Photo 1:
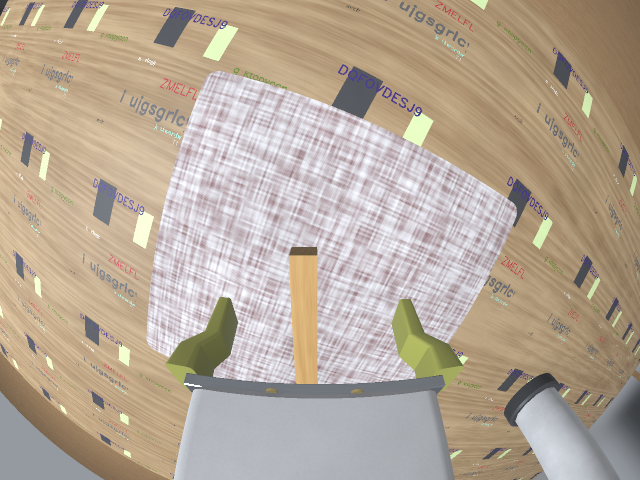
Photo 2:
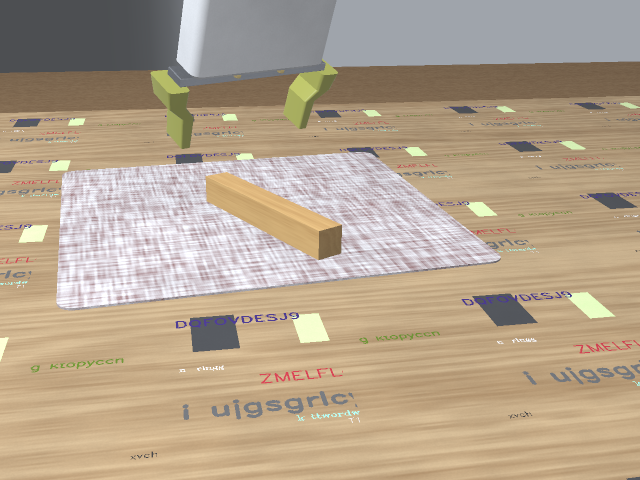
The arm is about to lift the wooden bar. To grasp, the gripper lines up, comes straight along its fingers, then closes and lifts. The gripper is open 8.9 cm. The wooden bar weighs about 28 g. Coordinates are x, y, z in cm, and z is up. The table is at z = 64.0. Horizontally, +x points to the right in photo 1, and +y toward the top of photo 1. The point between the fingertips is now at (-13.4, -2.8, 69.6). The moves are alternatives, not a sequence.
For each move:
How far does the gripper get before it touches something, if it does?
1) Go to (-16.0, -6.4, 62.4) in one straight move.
About 6.3 cm
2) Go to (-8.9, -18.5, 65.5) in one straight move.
All the way
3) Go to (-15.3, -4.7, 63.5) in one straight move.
About 5.8 cm
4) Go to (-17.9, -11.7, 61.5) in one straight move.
About 8.3 cm
